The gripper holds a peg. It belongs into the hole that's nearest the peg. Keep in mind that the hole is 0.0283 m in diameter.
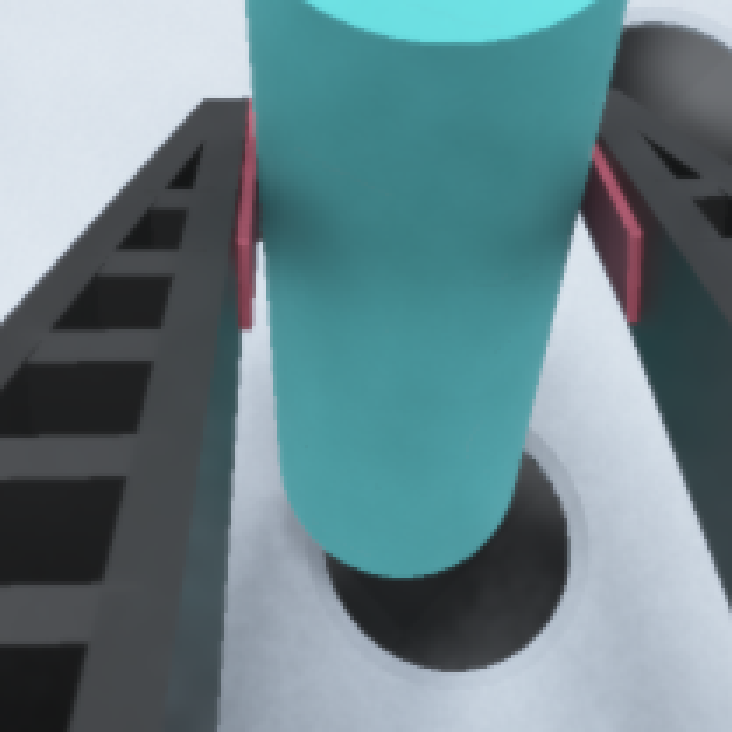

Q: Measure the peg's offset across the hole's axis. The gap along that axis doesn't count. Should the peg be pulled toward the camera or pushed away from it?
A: pulled
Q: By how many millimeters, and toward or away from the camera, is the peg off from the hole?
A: 2.4 mm away from the camera.
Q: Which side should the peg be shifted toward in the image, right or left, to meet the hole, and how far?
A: Right, 6.4 mm
